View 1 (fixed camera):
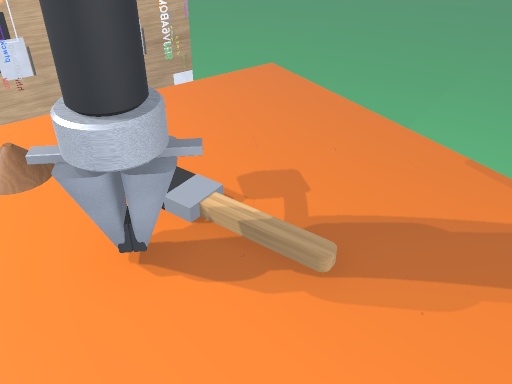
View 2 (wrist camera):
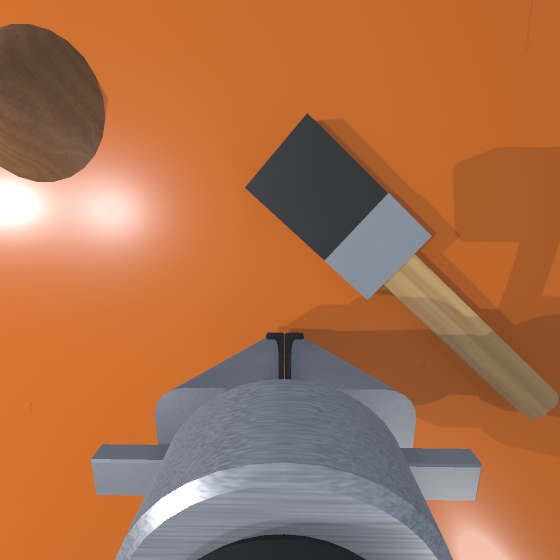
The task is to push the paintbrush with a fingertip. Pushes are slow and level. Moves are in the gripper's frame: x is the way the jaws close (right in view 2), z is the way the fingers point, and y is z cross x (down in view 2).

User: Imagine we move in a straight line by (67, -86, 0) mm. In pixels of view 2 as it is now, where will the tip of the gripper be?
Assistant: (450, 158)

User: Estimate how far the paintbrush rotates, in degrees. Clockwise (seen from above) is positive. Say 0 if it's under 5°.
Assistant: 43

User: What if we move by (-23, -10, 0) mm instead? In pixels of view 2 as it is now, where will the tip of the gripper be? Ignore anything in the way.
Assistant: (236, 332)
